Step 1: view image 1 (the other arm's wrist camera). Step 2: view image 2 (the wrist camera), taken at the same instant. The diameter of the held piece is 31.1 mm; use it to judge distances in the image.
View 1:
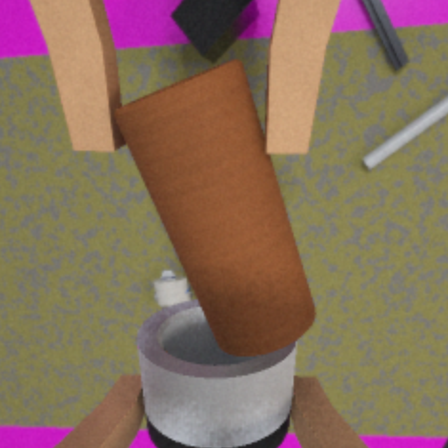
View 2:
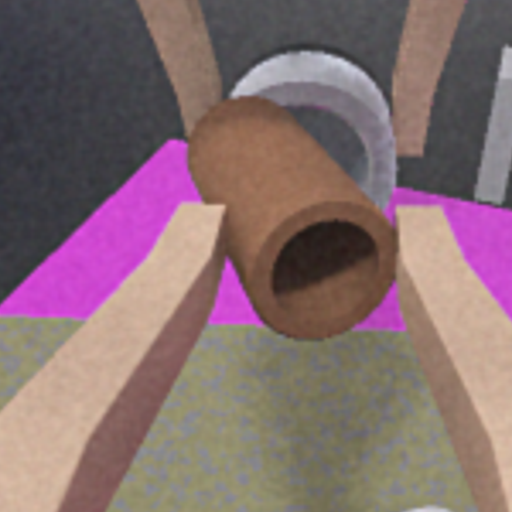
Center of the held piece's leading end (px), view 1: (265, 323)
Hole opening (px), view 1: (217, 331)
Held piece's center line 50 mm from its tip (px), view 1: (203, 158)
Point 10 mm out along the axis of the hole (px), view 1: (217, 304)
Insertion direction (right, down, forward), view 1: [-0.01, 0.87, 0.50]
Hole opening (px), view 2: (303, 169)
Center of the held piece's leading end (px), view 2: (244, 152)
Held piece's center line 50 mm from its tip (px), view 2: (300, 233)
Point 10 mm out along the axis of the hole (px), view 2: (301, 185)
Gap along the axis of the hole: 8.3 mm
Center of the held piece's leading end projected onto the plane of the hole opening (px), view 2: (248, 139)
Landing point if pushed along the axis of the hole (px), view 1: (263, 347)
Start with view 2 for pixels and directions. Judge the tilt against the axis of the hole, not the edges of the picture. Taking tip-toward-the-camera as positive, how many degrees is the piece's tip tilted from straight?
-7 degrees
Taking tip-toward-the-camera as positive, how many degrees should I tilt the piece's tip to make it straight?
7 degrees
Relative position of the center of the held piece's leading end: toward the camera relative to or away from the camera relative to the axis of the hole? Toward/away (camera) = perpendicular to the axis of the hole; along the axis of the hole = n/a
Toward
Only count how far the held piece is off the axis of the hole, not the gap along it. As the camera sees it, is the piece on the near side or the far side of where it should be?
the near side
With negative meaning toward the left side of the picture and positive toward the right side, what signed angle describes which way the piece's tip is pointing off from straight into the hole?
-19°
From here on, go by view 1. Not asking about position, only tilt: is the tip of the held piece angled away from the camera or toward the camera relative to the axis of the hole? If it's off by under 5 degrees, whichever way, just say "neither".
neither
